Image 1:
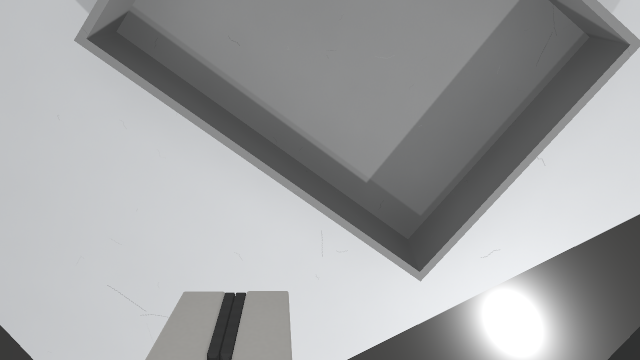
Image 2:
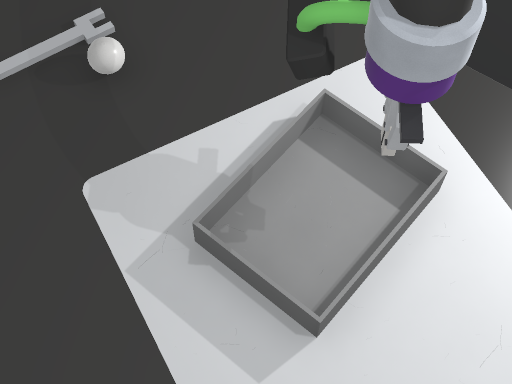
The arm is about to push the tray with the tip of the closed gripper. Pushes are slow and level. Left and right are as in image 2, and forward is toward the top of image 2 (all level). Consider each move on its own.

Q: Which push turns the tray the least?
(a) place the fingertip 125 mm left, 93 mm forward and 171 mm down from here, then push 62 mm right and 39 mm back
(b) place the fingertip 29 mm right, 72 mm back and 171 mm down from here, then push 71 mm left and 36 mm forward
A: (a)
